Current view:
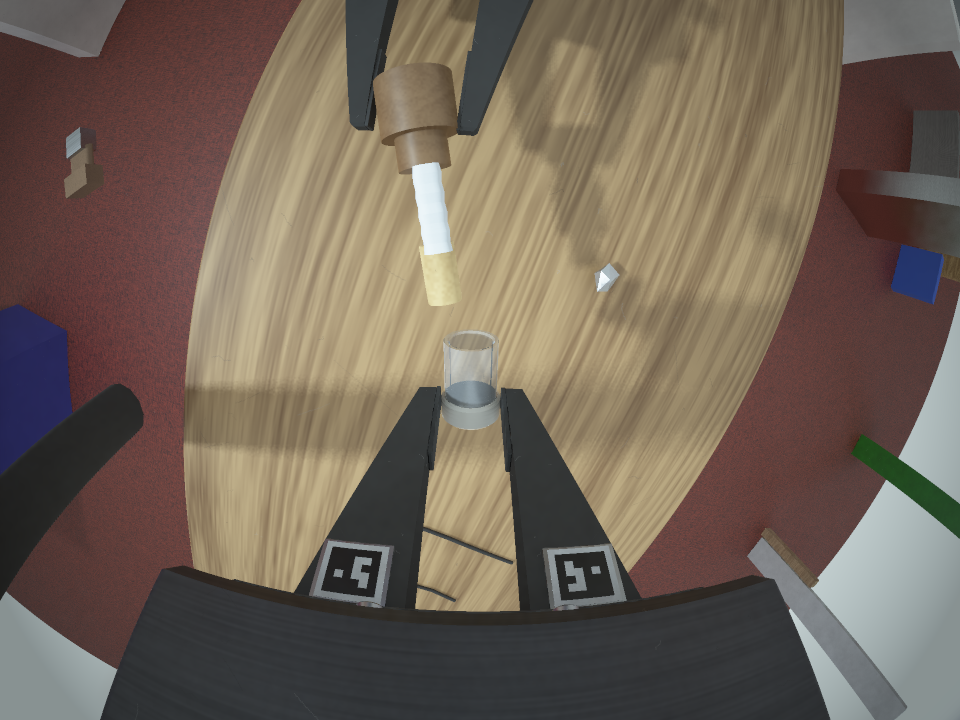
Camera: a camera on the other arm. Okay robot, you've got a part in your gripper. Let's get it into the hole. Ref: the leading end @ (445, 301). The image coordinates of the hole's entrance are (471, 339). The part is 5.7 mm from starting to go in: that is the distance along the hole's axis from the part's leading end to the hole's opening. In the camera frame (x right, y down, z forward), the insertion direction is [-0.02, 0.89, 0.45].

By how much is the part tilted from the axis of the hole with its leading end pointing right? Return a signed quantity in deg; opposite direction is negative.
8

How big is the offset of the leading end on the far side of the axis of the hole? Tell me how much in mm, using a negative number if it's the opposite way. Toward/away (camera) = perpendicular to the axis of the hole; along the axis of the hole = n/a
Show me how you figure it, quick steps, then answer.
Leading end at (445, 301), hole at (471, 339)
Gap along the axis ≈ 5.7 mm
Pushed straight in, it lands at (445, 314)
Its miss has a component of 24.9 px away from the camera
Scale that way ≈ 0.95 px/mm
Offset = 24.9 / 0.95 = 26.2 mm
Final answer: 26.2

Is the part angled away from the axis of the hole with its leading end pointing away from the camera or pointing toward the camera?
toward

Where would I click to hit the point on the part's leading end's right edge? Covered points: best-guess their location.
(461, 299)

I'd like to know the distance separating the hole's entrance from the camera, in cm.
13.9 cm

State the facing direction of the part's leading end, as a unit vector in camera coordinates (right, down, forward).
[0.13, 0.92, 0.36]

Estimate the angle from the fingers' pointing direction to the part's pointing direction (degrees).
15°
